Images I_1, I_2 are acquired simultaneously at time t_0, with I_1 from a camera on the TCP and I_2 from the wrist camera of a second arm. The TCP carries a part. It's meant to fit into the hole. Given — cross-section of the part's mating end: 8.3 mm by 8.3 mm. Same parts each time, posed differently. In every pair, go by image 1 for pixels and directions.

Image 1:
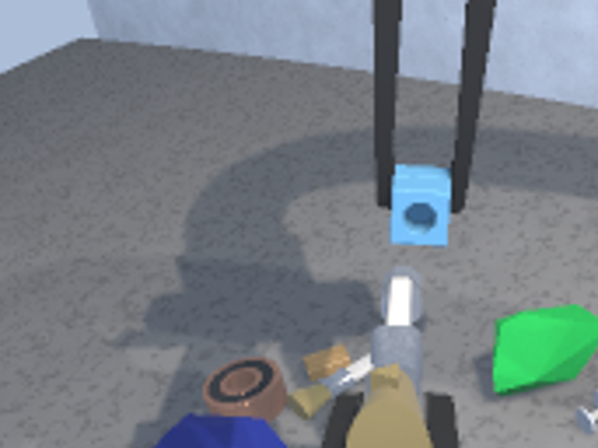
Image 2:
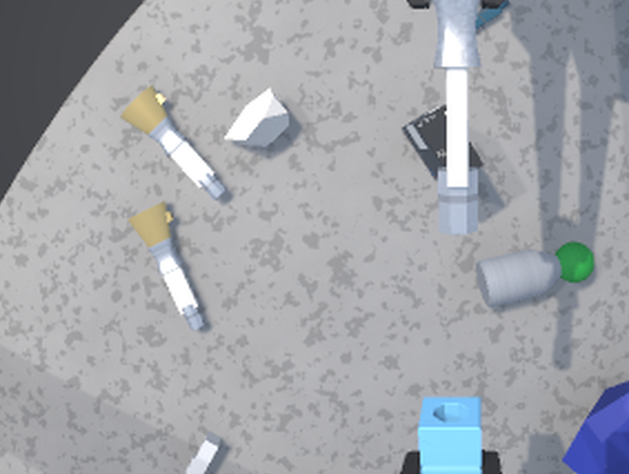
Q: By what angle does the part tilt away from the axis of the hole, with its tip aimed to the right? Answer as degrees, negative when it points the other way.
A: 0

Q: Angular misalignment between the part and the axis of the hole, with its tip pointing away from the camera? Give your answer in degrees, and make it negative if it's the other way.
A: 0
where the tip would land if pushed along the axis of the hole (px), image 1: (408,209)
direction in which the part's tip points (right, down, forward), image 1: [-0.06, -0.45, 0.89]

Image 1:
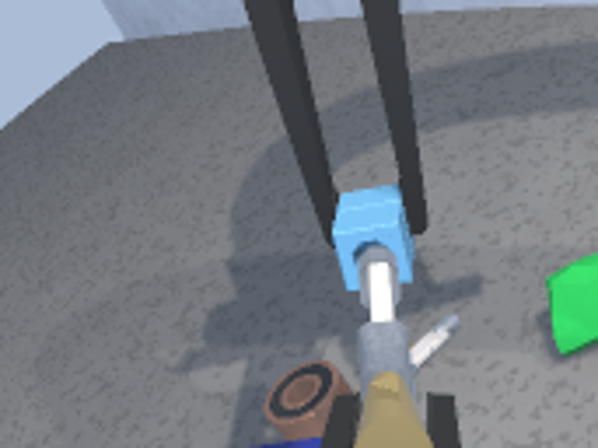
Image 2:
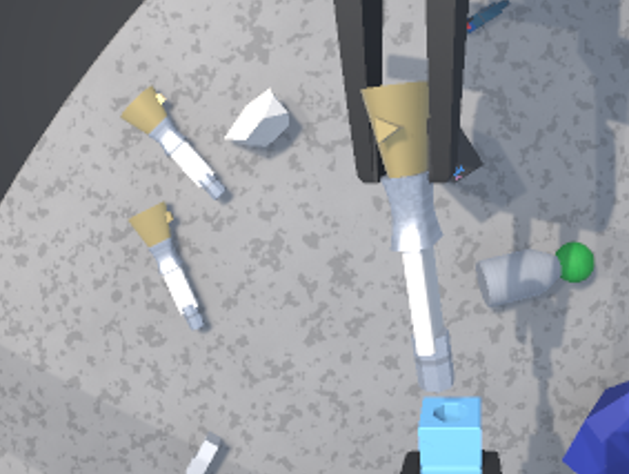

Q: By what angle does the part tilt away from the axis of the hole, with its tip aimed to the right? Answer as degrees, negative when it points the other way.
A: -5
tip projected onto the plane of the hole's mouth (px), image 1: (380,241)
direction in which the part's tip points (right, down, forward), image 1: [-0.14, -0.53, 0.84]

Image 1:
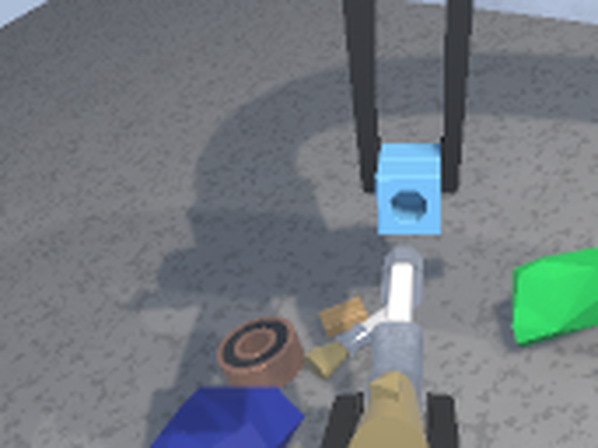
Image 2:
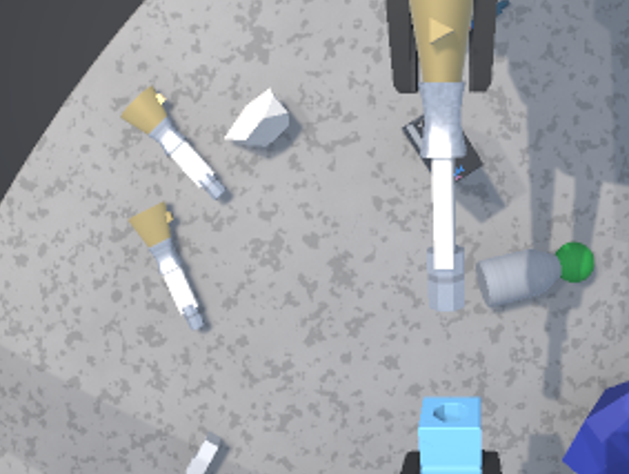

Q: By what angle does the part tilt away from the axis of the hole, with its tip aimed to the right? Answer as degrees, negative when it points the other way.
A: 0

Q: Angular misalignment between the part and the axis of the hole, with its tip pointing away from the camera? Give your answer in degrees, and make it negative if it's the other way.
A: 0
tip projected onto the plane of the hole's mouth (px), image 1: (408,206)
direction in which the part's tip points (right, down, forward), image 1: [-0.05, -0.53, 0.85]

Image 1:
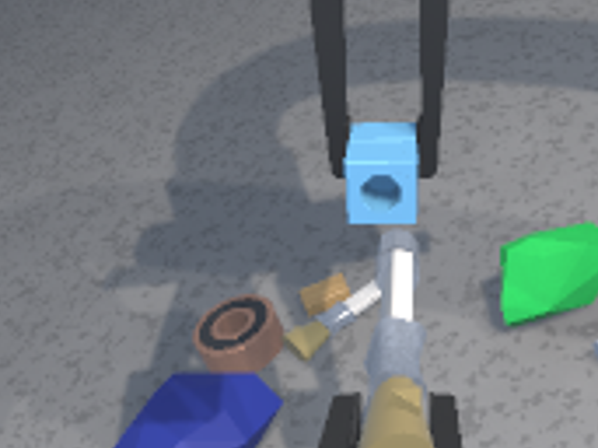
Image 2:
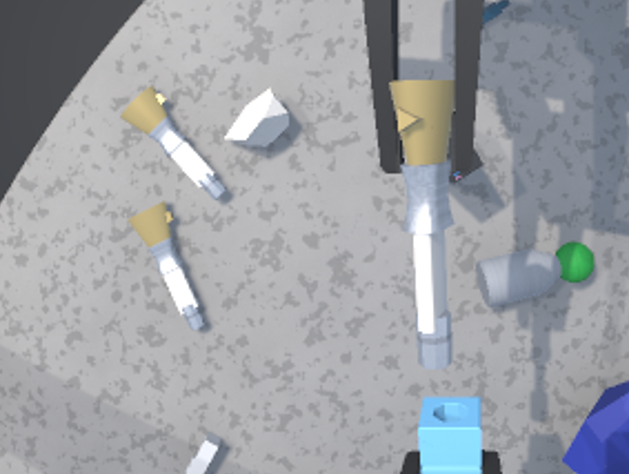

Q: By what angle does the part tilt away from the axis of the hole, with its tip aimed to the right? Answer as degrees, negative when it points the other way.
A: -1

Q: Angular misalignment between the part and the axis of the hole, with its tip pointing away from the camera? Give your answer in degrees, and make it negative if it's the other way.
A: -3
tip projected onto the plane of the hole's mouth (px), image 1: (399,223)
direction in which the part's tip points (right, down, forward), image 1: [-0.07, -0.60, 0.79]

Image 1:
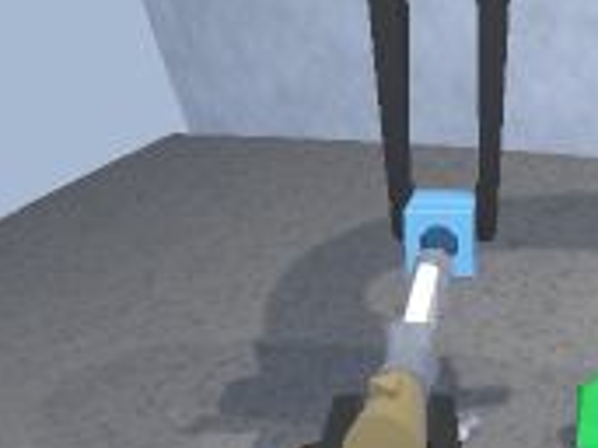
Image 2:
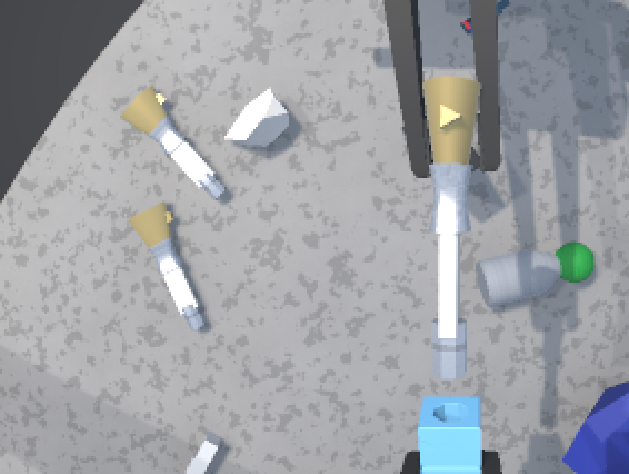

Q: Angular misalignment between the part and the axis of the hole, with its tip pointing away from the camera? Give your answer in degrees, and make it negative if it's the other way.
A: -10
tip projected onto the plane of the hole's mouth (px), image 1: (438,251)
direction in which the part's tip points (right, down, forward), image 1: [0.05, -0.52, 0.85]

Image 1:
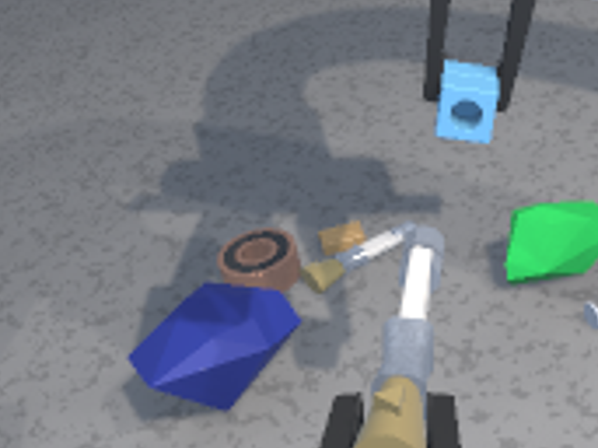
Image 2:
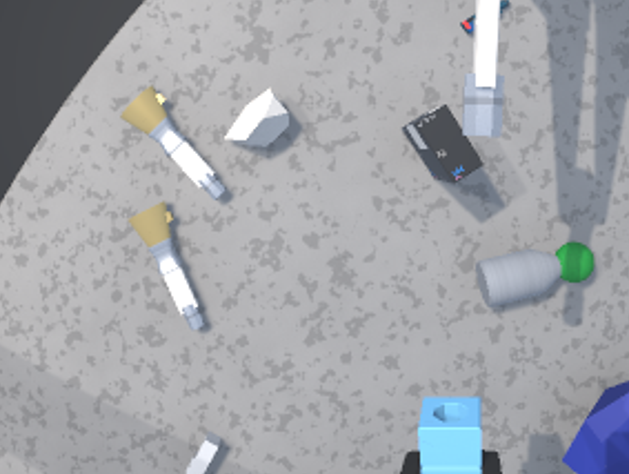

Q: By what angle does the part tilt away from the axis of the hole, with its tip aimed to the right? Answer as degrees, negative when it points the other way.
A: 3

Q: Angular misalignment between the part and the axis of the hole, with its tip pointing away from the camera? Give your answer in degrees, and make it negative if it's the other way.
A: -5
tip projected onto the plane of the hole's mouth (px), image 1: (435,124)
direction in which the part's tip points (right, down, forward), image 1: [0.03, -0.62, 0.78]
